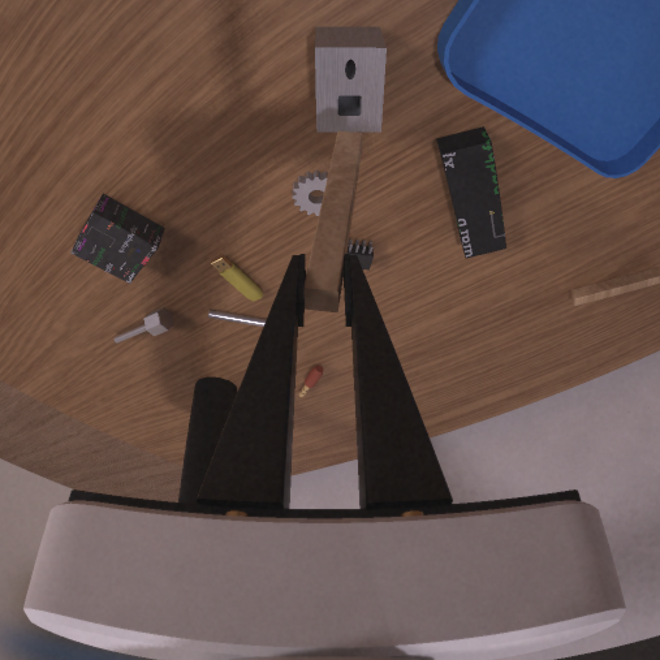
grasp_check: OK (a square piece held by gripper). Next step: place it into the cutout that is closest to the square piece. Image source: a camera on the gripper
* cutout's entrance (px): [349, 105]
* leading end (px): [349, 142]
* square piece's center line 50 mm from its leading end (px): [336, 213]
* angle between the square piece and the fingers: 14°
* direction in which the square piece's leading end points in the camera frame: [0.14, -0.76, 0.63]
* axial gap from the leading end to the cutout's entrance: 36.4 mm
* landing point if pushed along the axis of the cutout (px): [346, 105]
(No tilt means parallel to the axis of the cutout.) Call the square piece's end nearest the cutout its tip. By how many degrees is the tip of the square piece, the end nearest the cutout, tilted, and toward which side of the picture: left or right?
8° to the right
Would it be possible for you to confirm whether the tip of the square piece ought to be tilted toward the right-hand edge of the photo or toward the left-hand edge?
It ought to be tilted toward the left-hand edge.
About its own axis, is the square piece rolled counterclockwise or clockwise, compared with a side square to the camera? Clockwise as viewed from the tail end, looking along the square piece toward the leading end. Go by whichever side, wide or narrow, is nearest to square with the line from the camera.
counterclockwise
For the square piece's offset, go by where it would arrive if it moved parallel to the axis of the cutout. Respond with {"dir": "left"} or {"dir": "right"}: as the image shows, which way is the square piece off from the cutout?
{"dir": "left"}
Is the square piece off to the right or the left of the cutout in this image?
The left
